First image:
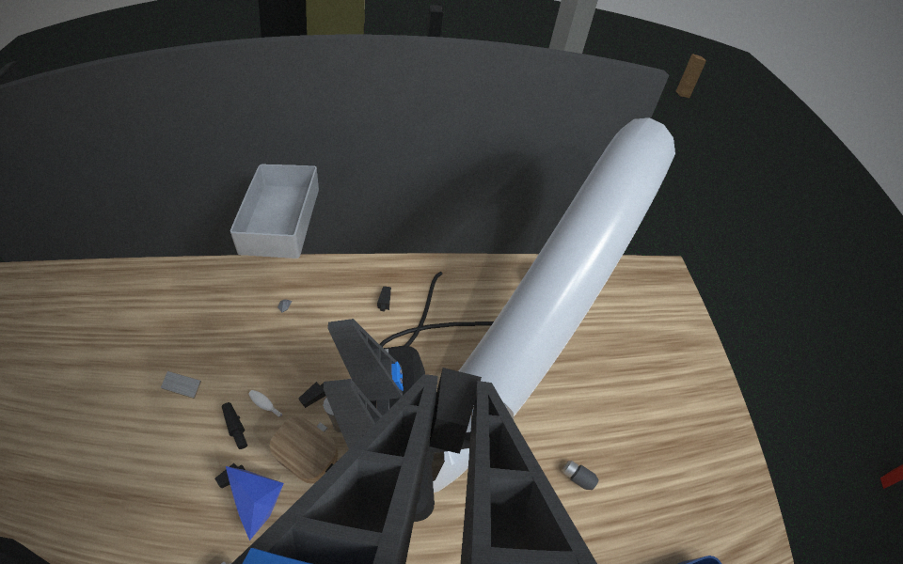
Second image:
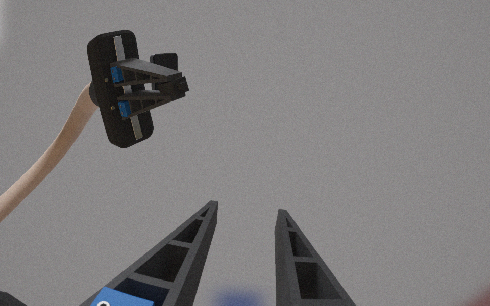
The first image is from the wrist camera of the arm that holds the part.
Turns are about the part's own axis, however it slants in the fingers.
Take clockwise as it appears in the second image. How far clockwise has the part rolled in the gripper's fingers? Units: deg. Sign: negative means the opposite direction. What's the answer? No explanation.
-7
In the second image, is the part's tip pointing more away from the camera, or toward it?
toward
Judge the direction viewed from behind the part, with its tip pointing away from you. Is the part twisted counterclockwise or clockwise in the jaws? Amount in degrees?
clockwise, 7°
